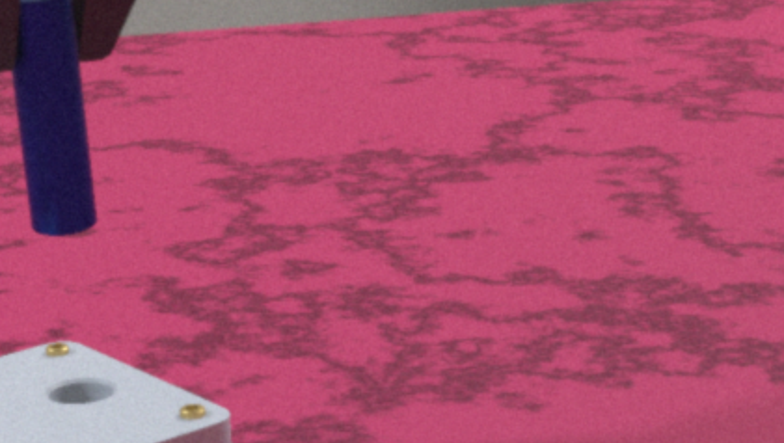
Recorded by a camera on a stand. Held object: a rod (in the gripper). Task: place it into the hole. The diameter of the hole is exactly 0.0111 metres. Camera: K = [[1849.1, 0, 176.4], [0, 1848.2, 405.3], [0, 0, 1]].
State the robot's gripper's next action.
Tilt the rod's top 6.6° away from the camera, pivoting on its tip. Move the rod 3 mm away from the camera. Then slide it straight in.

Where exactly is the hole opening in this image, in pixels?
(81, 390)

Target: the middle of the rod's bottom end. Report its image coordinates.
(64, 223)

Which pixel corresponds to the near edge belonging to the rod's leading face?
(65, 235)

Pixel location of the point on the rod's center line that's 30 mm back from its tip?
(42, 41)

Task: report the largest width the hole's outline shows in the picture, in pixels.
66 px

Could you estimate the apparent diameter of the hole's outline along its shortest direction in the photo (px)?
23 px

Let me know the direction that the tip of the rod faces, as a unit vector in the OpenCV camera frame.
[0.08, 0.88, 0.47]

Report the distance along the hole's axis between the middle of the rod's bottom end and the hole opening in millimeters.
30 mm

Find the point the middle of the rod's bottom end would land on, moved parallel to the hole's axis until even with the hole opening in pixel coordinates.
(78, 397)

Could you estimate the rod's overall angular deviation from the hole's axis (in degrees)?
6.9°
